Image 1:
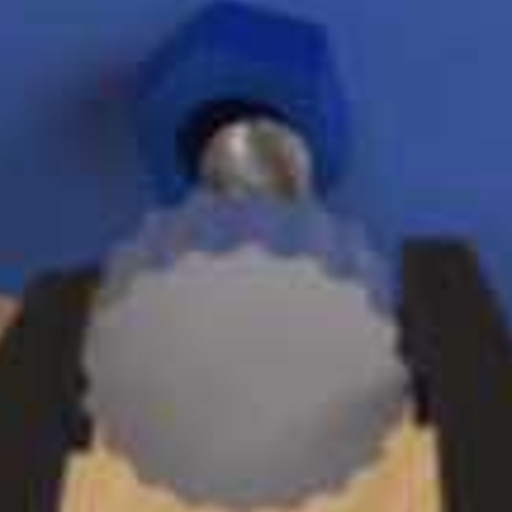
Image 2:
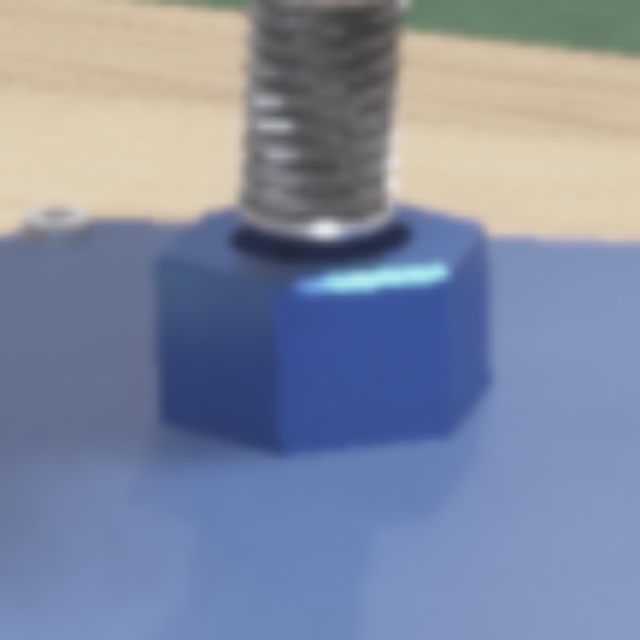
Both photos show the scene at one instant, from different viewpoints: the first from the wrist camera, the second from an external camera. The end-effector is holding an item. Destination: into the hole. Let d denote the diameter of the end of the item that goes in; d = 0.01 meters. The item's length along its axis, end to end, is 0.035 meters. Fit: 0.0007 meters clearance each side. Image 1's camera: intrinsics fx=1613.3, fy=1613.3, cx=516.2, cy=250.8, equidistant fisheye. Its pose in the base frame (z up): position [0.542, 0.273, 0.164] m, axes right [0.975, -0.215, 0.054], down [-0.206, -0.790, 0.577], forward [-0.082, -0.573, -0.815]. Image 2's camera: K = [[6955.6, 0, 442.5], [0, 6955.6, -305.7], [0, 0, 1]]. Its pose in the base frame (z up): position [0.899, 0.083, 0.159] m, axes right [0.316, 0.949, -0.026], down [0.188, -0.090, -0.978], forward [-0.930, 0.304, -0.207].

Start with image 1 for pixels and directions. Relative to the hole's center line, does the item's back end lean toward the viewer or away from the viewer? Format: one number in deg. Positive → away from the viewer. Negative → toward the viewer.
-5

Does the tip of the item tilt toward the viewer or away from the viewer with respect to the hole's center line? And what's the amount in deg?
5 degrees away
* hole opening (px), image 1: (236, 149)
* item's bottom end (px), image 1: (257, 167)
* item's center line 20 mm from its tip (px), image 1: (250, 283)
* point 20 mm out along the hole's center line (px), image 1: (215, 278)
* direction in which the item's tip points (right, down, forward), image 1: [-0.11, -0.51, 0.85]
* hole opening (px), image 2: (321, 237)
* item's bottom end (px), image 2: (313, 213)
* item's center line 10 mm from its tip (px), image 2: (322, 56)
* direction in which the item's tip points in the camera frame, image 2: [-0.06, 0.96, 0.26]
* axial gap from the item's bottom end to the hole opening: 2 mm
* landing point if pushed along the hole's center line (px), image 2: (314, 247)
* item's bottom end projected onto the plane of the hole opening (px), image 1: (259, 154)

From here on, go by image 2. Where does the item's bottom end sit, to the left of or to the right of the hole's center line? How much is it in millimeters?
0 mm
